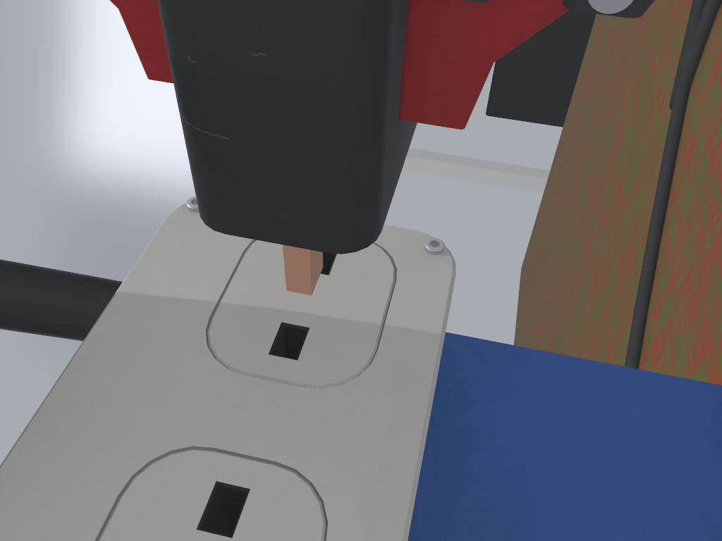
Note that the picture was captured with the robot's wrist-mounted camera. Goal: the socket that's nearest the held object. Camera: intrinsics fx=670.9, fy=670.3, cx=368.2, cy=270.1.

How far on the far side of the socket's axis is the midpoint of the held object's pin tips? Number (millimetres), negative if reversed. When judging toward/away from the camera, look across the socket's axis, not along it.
-5.9

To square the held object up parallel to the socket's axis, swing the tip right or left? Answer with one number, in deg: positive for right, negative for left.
0

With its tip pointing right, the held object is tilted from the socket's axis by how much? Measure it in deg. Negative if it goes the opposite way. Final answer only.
0

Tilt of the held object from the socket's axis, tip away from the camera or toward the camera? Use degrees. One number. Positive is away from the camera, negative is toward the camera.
0

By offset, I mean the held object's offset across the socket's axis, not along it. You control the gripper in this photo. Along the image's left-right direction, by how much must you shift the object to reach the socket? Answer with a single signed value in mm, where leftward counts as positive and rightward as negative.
+3.6 mm

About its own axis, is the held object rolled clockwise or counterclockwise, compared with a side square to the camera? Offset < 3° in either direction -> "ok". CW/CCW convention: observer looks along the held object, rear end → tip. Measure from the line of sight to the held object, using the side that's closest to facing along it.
Clockwise

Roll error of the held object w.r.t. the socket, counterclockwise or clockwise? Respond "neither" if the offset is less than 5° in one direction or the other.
neither
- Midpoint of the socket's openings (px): (306, 297)
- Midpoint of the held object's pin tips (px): (324, 234)
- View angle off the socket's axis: 42°
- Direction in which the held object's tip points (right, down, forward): [-0.03, 0.70, 0.71]
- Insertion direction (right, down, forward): [-0.04, 0.70, 0.71]
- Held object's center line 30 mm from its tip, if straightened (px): (322, 70)
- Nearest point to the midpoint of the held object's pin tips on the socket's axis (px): (302, 212)
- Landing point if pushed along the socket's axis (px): (325, 320)
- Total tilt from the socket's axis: 1°
